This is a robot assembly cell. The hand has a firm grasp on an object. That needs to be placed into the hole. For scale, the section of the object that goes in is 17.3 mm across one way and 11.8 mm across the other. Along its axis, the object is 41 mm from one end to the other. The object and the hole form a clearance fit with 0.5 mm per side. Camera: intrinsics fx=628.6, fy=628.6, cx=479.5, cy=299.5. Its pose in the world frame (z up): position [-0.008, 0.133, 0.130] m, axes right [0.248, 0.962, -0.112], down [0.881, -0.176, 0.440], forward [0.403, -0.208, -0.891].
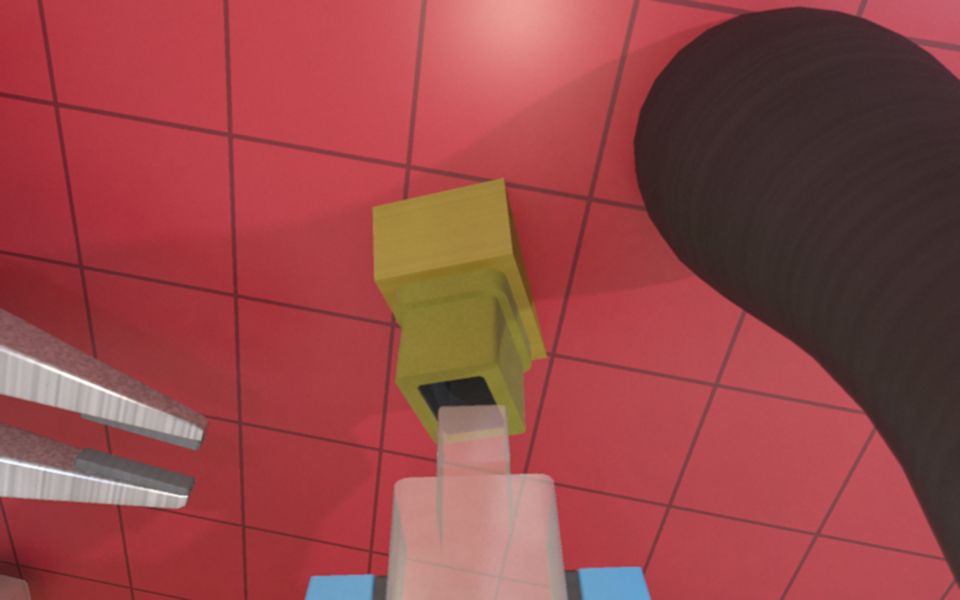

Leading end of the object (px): [473, 432]
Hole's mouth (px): [463, 407]
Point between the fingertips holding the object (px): [477, 592]
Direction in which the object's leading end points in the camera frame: [-0.03, -0.69, 0.72]
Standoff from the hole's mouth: 10 mm
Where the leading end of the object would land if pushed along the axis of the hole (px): [474, 389]

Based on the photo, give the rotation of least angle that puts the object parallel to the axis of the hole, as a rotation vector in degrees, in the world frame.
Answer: [3, 3, -1]

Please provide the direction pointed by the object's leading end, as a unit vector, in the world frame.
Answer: [-0.33, -0.05, -0.94]

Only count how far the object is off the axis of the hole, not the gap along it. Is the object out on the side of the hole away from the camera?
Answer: No

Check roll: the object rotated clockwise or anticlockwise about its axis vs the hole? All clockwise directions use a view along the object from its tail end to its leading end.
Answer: Clockwise

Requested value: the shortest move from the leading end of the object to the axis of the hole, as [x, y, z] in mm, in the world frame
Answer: [5.1, -3.9, -2.0]

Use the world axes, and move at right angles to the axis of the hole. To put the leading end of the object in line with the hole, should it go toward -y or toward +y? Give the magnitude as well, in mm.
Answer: 4 mm -y

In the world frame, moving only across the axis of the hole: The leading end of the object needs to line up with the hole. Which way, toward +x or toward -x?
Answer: +x

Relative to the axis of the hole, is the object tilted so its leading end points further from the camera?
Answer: Yes

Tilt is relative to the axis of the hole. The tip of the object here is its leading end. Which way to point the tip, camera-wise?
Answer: Toward the camera.

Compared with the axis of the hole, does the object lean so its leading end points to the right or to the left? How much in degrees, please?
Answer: 2° left

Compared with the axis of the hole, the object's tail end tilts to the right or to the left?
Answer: Right

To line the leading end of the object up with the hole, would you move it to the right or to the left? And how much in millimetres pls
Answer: 2 mm left

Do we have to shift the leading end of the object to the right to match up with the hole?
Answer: No
